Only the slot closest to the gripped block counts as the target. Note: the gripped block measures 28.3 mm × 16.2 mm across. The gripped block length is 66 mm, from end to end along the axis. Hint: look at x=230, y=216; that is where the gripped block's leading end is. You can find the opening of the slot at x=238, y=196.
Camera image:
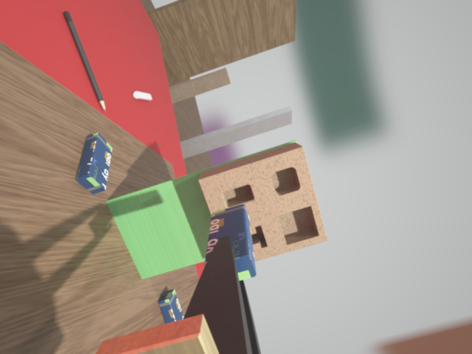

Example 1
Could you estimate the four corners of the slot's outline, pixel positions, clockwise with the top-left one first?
x=221, y=192, x=249, y=184, x=254, y=199, x=227, y=208
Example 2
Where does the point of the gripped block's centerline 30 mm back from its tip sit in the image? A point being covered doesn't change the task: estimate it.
x=230, y=237
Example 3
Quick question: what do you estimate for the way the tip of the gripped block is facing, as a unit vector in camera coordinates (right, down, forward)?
[-0.01, -0.35, 0.94]
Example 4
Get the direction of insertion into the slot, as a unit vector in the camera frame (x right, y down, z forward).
[0.00, -0.24, 0.97]
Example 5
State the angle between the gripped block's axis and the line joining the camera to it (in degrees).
29 deg
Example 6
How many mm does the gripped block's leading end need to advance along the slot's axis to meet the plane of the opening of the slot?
Hard to tell from this far: about 31 to 60 mm. A closer look would settle it.
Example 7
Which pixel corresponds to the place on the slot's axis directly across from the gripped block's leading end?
x=238, y=217
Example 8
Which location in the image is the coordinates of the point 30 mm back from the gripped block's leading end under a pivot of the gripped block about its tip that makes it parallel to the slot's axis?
x=229, y=232
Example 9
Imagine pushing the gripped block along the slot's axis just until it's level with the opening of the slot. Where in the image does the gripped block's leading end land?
x=231, y=195
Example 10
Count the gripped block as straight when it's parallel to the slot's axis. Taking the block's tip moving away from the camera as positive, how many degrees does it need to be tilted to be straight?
7°
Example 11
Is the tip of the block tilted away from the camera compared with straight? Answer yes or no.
no
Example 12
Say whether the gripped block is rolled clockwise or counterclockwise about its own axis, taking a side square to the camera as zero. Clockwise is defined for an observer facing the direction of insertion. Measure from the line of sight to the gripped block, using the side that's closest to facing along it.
Counterclockwise
